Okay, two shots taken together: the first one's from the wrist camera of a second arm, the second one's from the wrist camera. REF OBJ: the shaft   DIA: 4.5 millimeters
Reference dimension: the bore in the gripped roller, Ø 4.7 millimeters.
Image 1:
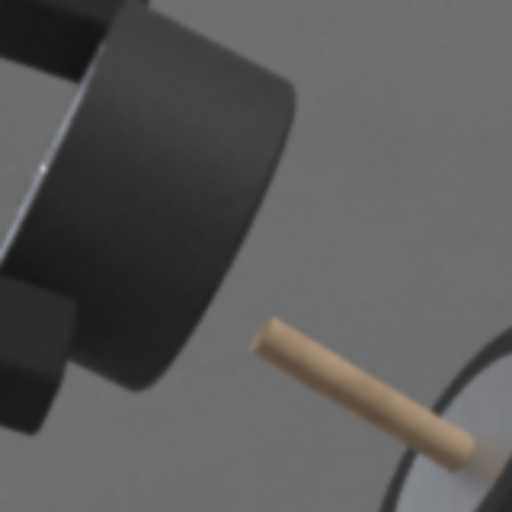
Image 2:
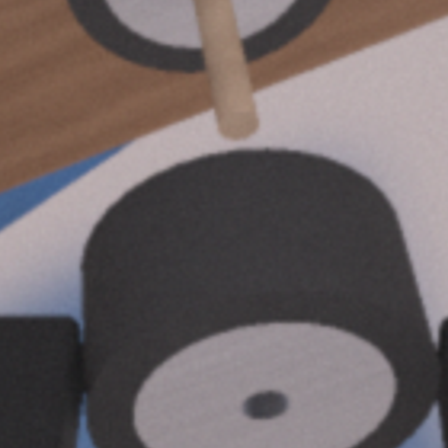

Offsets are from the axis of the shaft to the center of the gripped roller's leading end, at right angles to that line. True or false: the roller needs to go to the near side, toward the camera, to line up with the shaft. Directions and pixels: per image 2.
True

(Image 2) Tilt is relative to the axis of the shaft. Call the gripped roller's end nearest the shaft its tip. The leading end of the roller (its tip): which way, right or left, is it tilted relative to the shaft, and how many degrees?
Right, 2°

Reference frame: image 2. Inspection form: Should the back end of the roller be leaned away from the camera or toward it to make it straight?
The back end should be leaned 4° away from the camera.

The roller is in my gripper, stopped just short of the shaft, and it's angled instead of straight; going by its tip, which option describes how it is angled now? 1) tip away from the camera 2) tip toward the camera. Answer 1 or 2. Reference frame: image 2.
1

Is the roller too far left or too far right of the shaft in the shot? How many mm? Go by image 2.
Left, 2 mm

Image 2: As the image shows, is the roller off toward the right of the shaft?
No

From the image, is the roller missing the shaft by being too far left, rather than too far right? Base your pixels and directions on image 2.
Yes
